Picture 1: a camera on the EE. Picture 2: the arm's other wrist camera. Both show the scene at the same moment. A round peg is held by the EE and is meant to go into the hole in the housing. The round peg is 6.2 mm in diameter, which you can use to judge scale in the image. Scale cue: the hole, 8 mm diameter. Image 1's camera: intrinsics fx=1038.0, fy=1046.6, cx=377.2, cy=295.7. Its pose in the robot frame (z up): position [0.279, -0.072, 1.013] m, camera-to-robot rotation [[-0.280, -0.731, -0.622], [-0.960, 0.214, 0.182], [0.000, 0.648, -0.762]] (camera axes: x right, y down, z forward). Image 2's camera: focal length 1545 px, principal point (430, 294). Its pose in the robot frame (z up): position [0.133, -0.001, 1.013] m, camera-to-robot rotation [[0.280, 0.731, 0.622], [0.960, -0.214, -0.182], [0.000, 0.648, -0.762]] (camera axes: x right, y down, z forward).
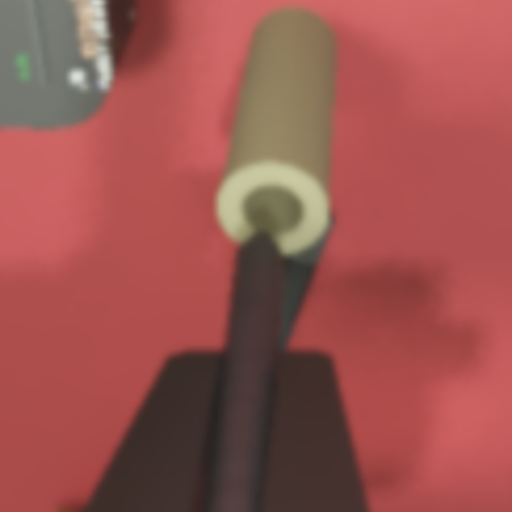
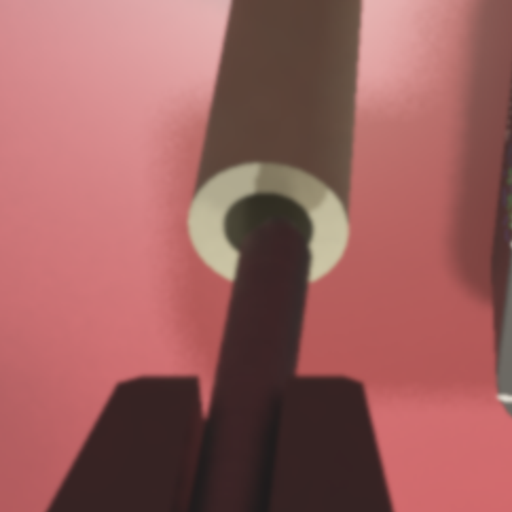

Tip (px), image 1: (261, 238)
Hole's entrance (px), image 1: (273, 210)
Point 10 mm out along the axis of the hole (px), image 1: (266, 259)
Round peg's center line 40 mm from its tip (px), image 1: (237, 495)
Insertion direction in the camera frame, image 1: [0.00, -0.65, 0.76]
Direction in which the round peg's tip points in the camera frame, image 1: [-0.03, -0.66, 0.75]
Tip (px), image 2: (280, 228)
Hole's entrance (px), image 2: (268, 228)
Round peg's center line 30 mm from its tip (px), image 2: (237, 487)
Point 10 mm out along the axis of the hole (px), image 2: (258, 303)
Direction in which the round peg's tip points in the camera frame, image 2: [0.03, -0.64, 0.77]
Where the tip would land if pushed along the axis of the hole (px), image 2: (282, 207)
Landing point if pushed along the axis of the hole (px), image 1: (263, 224)
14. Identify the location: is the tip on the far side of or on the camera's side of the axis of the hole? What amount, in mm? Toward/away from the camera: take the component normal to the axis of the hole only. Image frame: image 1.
Far side, 2.5 mm
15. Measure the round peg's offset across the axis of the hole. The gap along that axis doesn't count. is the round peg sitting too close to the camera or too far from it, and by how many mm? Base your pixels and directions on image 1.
too far from the camera, 2.5 mm
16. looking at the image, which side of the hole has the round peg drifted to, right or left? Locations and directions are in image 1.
left
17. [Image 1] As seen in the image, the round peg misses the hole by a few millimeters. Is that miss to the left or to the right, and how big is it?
To the left, 1.0 mm
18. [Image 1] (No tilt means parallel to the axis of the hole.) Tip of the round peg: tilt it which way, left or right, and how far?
2° to the right
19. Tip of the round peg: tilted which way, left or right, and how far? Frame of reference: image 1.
2° to the left
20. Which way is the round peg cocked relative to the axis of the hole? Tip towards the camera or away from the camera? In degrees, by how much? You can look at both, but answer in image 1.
Towards, 1 deg
